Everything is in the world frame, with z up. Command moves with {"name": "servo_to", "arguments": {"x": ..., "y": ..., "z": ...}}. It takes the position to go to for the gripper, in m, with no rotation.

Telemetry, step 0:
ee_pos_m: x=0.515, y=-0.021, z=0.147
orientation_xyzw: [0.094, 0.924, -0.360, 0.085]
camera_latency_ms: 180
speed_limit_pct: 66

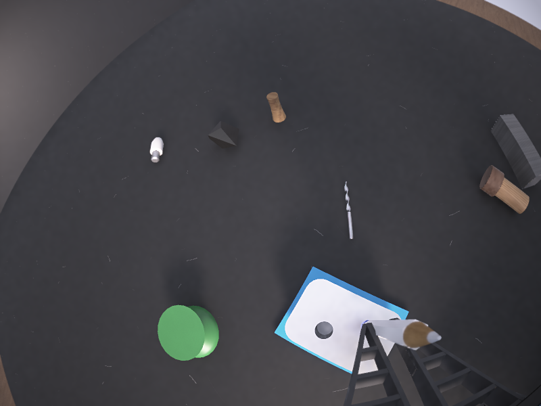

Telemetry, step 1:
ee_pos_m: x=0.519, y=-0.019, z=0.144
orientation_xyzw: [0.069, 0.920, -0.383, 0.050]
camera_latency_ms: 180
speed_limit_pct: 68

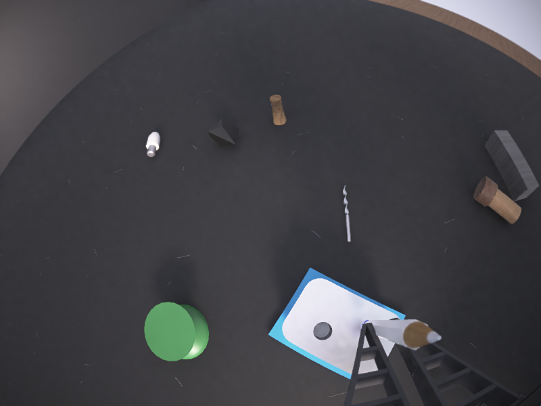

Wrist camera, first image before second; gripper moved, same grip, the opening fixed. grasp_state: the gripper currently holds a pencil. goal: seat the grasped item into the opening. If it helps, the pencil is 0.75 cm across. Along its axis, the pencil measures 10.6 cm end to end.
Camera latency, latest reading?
180 ms
